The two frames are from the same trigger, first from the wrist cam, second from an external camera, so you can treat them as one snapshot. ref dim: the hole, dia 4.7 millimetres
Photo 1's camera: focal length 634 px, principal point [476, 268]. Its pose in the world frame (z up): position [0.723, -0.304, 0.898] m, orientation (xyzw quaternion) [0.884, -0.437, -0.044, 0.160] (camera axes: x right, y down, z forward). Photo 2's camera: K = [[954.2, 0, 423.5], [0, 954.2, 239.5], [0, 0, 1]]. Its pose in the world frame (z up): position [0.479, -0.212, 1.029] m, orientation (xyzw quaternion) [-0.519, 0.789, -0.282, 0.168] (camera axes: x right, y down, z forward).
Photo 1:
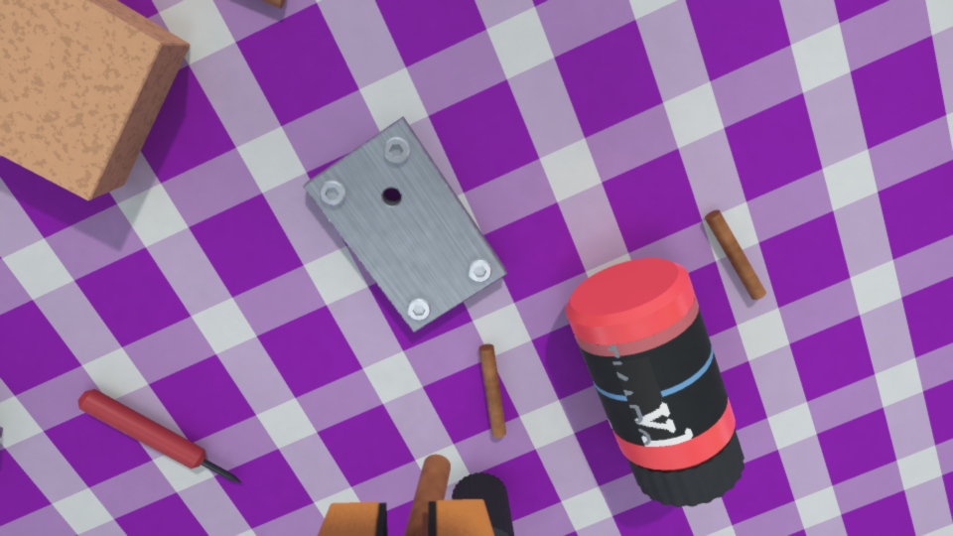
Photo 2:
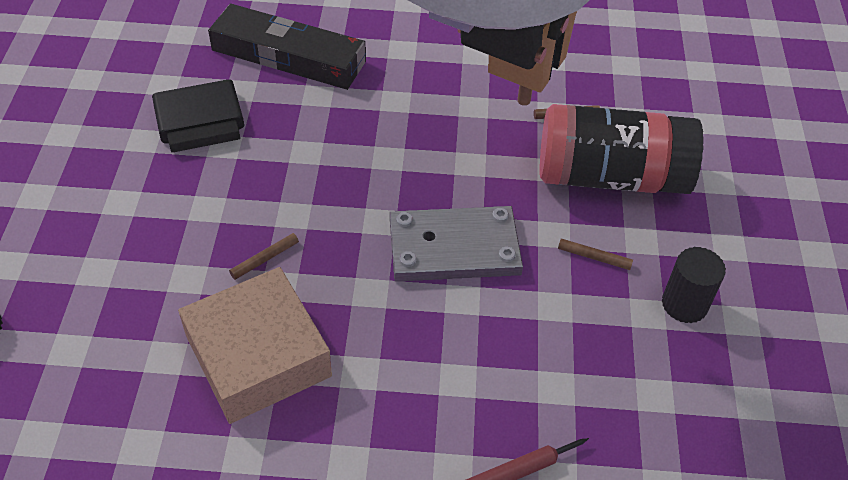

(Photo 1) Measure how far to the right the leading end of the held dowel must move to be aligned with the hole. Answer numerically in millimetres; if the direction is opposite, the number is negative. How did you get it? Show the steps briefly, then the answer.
Tip at [437, 465], hole at [391, 197]
Gap along the axis ≈ 75.9 mm
Pushed straight in, it lands at [435, 293]
Its miss has a component of 53.6 px to the right
Scale that way ≈ 3.81 px/mm
Offset = 53.6 / 3.81 = 14.1 mm
So: -14.1

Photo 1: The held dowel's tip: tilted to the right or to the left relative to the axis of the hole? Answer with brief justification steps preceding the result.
Tip at [437, 465]
10 mm back along its center line: [426, 511]
If it were straight, that would be at [437, 508]
The difference has a component of 10.9 px to the left
At about 6.97 px/mm, that's 10.9 / 6.97 = 1.6 mm
Its rear end leans asin(1.6 / 10) = 9° that way, so its tip points to the right
So: right

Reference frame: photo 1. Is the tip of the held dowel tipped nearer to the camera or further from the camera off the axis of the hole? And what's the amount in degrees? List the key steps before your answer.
If it were straight, the held dowel would be seen about 36° from end-on
It's seen about 40° from end-on
Its rear end leans 40 - 36 = 4° further from the camera, so its tip points nearer to the camera
So: nearer, 4 degrees

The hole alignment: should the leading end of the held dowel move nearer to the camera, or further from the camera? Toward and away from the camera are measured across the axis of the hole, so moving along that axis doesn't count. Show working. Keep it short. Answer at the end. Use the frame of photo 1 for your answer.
Photo 1: tip at [437, 465], hole at [391, 197]
Photo 2: tip at [524, 100], hole at [429, 235]
Let g be the gap along the axis, d the offset away from photo 1's camera, and s the offset to the right in photo 1
s ≈ 14.1 mm
In photo 1 it looks 38.4 mm out along the axis: 0.22 g + 0.96 d - 0.18 s = 38.4
In photo 2 it looks 46.0 mm out along the axis: 0.62 g - 0.42 d + 0.66 s = 46.0
Solving: g = 76.2 mm, d = 25.2 mm
So: nearer
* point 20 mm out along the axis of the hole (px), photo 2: [431, 202]
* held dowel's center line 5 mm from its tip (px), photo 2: [525, 90]
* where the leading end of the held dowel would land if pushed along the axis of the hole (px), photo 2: [502, 243]
